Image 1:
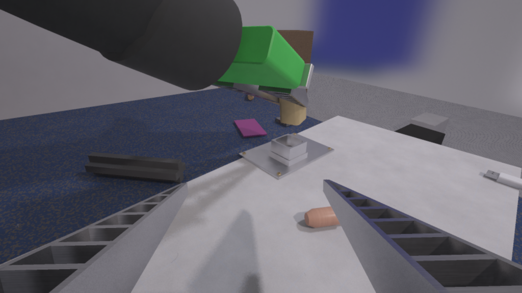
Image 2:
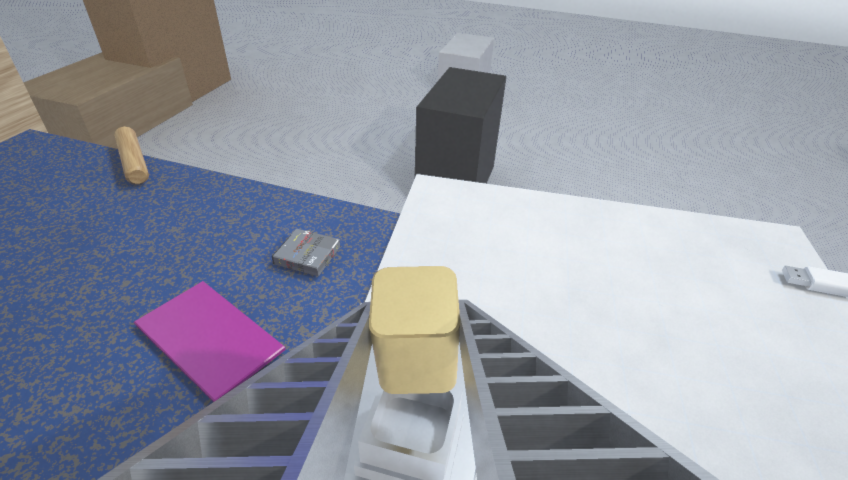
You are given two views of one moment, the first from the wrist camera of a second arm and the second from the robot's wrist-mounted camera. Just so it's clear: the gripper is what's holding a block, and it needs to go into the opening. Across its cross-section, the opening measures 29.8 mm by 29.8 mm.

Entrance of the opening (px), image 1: (289, 140)
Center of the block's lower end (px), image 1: (293, 120)
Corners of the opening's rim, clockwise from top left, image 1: (273, 140), (288, 134), (304, 141), (289, 147)
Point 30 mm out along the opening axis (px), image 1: (290, 120)
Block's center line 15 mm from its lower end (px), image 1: (293, 109)
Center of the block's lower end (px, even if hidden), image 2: (417, 358)
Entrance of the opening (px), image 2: (413, 412)
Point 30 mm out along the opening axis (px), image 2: (414, 368)
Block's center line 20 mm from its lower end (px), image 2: (416, 329)
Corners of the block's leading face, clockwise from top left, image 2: (383, 329), (451, 327), (455, 391), (380, 393)
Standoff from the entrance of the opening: 29 mm
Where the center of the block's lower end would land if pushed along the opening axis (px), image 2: (416, 402)
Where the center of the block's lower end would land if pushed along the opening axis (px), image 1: (291, 139)
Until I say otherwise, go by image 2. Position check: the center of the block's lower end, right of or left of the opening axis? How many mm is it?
1 mm right
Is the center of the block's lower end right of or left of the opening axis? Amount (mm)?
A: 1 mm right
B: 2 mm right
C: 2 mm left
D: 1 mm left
A
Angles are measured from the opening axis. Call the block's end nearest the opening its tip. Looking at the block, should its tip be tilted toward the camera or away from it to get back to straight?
toward
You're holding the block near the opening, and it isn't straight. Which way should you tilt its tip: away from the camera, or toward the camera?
toward
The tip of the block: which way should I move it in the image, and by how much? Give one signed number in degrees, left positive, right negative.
3°
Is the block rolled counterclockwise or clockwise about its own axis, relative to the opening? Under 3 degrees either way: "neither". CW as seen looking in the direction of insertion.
Counterclockwise
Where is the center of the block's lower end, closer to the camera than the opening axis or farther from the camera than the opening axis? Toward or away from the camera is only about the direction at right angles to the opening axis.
Farther
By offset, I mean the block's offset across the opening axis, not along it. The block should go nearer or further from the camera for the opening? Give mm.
Nearer, 5 mm.
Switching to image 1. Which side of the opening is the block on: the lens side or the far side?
the far side
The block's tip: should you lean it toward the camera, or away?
toward
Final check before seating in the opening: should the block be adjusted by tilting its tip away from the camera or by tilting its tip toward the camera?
It should be adjusted by tilting its tip 5° toward the camera.
